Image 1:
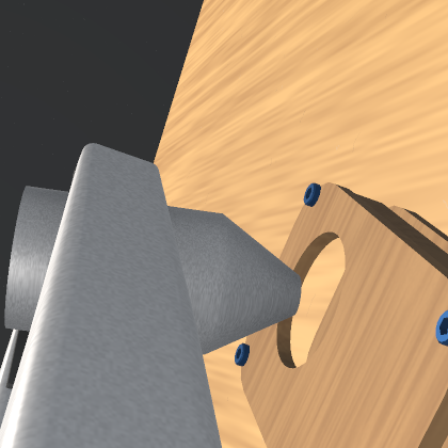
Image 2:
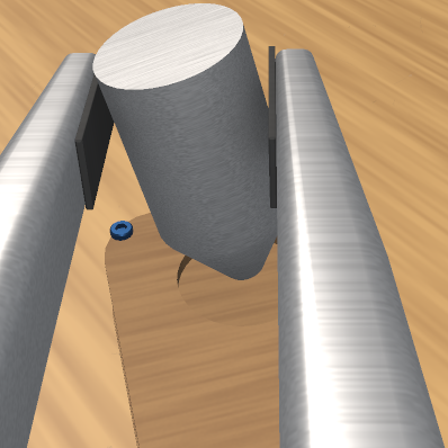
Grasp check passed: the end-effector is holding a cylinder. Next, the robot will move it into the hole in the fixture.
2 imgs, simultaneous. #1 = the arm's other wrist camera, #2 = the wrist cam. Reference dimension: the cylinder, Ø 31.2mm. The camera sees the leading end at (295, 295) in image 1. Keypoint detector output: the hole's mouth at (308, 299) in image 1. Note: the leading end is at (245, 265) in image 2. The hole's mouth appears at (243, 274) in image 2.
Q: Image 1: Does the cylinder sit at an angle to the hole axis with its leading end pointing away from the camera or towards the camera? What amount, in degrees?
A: 7° towards
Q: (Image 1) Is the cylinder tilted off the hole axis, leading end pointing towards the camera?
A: Yes
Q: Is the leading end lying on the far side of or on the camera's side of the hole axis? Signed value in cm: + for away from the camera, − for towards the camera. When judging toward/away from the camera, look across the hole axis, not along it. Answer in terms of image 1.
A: -0.1
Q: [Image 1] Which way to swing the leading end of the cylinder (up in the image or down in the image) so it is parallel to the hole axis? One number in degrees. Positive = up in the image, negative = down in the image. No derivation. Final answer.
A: -10
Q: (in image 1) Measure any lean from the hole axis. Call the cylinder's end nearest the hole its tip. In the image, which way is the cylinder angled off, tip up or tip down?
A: Tip up
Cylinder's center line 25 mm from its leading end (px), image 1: (183, 279)
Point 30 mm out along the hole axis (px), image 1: (183, 257)
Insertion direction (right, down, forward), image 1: [0.94, 0.31, 0.16]
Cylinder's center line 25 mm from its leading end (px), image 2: (216, 184)
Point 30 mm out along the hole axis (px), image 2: (239, 174)
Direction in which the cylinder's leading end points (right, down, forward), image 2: [0.26, 0.83, 0.50]
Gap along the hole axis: 0.4 cm
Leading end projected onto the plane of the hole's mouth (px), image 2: (245, 276)
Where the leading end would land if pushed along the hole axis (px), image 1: (310, 300)
